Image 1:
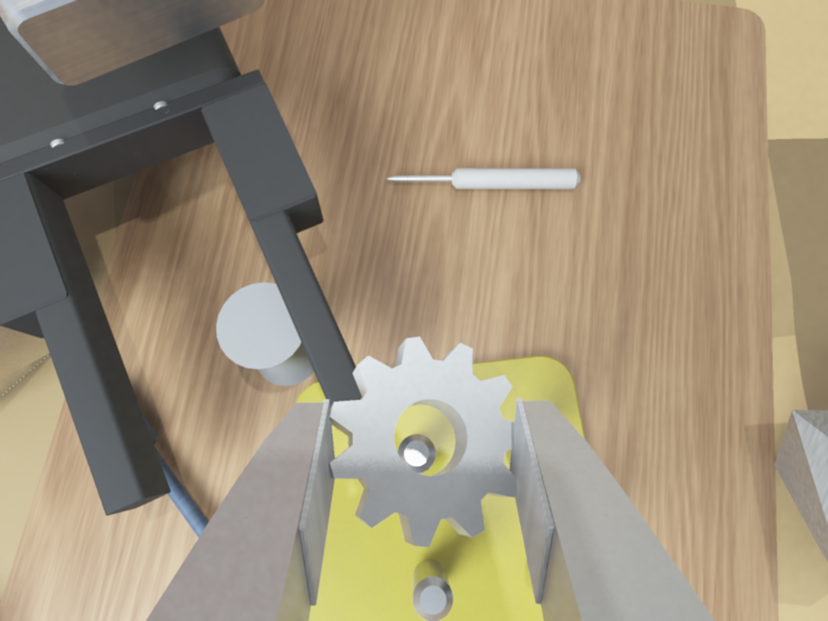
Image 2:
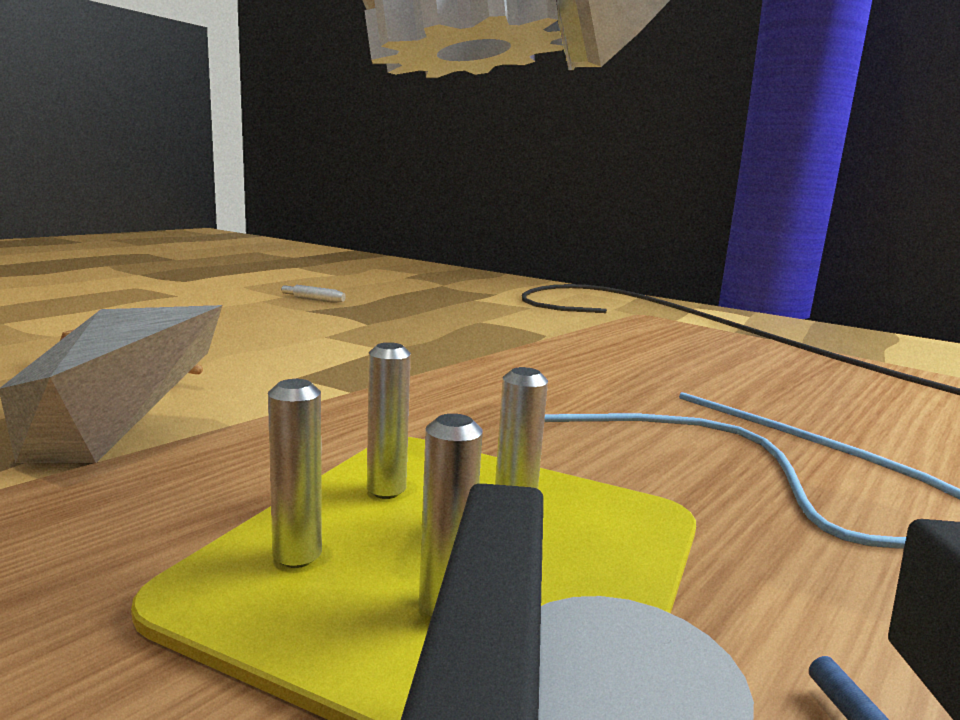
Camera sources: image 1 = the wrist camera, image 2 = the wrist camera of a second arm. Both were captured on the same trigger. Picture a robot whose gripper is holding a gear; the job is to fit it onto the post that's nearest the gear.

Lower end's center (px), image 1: (421, 440)
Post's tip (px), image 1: (416, 453)
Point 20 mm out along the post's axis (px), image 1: (416, 449)
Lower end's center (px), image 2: (473, 50)
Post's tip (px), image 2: (454, 419)
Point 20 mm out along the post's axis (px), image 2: (460, 319)
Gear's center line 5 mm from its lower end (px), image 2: (470, 18)
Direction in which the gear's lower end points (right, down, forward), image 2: [0.12, 0.98, 0.18]
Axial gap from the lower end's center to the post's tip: 66 mm
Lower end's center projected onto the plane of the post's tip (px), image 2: (454, 417)
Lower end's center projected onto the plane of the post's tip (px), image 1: (418, 456)

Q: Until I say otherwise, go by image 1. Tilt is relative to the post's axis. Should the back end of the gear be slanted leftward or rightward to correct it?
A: It should be slanted leftward.

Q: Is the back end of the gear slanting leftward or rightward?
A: It slants rightward.

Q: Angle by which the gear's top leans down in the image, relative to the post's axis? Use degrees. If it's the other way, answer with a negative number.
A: 0

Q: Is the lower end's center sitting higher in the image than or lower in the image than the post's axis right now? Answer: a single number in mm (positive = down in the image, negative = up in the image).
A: 1

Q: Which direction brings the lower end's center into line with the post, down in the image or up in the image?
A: Up
